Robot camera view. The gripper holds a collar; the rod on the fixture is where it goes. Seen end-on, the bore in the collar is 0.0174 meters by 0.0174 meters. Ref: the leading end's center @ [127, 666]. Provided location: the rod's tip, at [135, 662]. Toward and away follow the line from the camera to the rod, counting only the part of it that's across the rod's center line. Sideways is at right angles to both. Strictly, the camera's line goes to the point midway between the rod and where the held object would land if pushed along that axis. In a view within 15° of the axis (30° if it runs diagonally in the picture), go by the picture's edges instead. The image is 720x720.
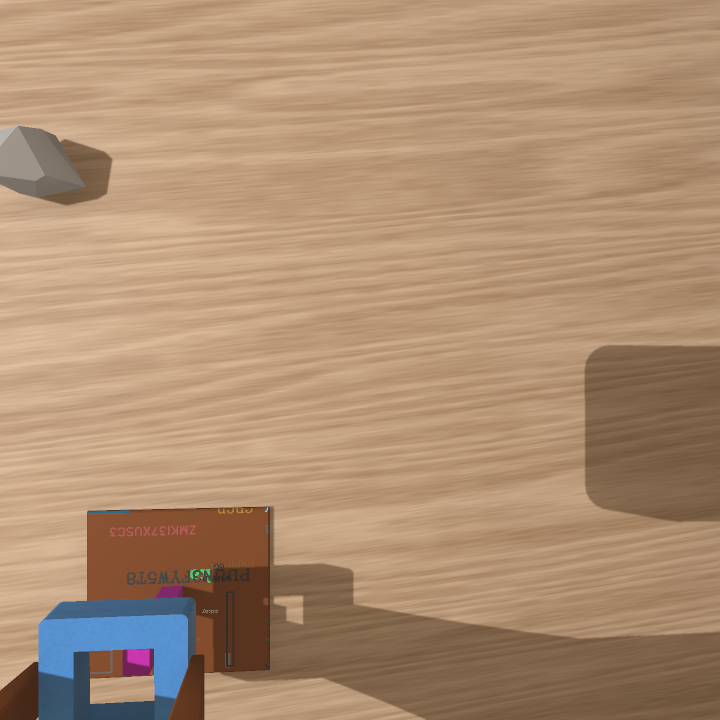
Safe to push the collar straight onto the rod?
Yes. It's lined up and straight, so slide it straight on.
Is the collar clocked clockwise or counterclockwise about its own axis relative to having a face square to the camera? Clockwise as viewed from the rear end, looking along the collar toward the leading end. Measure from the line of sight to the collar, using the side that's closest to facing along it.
counterclockwise
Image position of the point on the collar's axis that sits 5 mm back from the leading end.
[120, 677]
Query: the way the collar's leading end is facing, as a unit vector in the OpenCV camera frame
[-0.09, -0.01, 1.00]
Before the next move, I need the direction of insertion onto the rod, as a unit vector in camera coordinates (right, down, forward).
[-0.09, -0.01, 1.00]
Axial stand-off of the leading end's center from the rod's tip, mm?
1.2 mm
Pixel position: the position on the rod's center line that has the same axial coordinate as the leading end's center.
[134, 665]
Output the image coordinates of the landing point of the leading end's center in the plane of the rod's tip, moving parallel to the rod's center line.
[128, 663]
